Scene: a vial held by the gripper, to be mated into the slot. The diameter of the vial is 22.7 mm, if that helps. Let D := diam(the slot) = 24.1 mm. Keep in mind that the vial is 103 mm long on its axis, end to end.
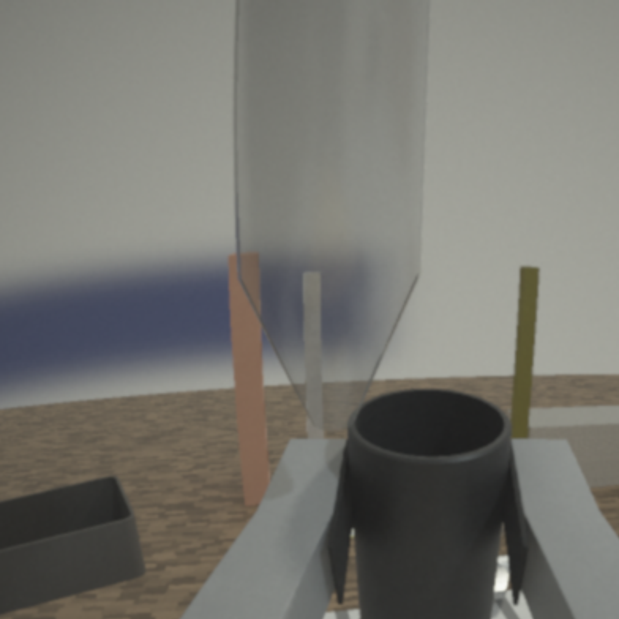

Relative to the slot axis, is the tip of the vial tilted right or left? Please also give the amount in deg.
1° left
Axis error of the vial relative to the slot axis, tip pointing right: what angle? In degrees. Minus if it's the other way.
-1
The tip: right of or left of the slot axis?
Left
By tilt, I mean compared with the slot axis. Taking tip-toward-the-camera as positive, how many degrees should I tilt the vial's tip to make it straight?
-2 degrees
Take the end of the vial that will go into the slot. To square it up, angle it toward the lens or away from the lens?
Away from the lens
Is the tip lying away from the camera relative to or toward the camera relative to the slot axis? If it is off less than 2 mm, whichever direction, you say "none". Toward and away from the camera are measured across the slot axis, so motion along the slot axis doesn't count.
Toward
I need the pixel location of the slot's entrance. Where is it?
(429, 419)
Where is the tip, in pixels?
(332, 421)
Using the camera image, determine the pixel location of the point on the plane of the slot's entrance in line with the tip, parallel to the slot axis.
(335, 463)
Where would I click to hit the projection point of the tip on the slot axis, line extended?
(430, 381)
